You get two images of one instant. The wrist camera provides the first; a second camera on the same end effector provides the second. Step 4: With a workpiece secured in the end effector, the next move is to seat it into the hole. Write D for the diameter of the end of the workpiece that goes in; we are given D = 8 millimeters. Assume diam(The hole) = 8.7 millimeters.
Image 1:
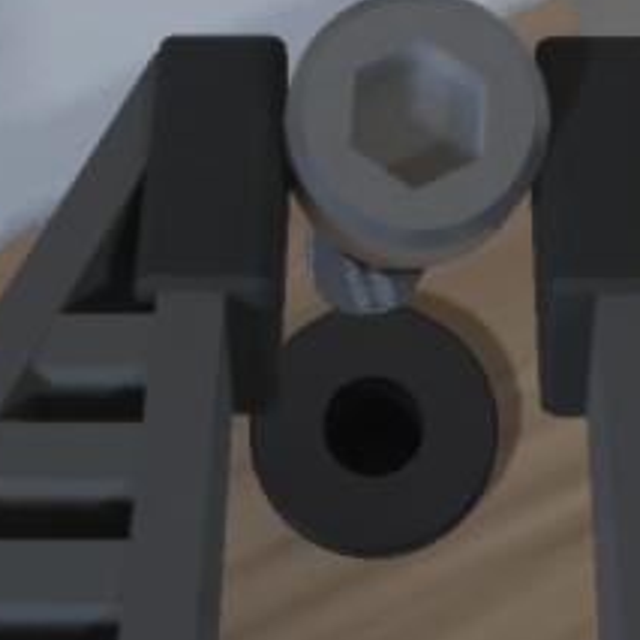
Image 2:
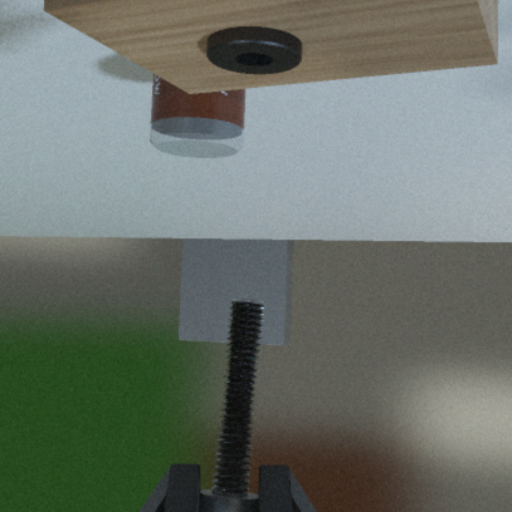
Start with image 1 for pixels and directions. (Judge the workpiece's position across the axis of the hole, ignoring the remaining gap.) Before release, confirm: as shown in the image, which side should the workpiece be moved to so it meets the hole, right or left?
Right

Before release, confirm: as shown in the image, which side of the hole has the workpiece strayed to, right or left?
Left

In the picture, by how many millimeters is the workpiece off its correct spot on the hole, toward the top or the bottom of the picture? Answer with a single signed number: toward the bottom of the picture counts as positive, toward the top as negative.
-0.6 mm

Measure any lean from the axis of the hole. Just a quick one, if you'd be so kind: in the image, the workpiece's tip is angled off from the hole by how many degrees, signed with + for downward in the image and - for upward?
-7°

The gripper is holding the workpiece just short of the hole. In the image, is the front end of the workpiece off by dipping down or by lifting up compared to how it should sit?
up

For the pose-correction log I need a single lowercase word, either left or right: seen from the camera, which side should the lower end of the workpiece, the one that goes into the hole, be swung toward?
right

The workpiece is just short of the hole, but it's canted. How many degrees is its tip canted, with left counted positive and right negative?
+3°

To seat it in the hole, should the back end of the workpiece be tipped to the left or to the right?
left
